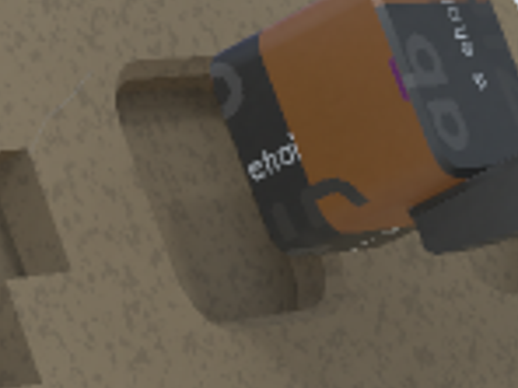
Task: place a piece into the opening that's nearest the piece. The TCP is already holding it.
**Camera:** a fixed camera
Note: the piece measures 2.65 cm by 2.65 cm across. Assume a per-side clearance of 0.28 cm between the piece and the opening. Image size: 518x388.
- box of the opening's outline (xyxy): [110, 65, 349, 322]

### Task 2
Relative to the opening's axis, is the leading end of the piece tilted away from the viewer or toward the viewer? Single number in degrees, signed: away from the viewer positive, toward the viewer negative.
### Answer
-1.5

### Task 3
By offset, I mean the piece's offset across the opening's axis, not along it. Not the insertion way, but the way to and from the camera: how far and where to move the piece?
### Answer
2.2 mm farther from the camera

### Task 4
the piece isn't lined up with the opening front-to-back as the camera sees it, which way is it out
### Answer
forward, toward the camera

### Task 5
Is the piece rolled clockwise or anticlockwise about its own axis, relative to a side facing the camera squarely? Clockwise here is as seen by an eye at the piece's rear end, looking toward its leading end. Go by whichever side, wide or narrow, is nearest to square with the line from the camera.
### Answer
clockwise
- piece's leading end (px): [295, 153]
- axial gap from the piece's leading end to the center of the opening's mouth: 11.9 mm
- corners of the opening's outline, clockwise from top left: [110, 75], [260, 65], [349, 299], [202, 322]
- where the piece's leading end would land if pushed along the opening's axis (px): [222, 191]
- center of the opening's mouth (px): [232, 189]
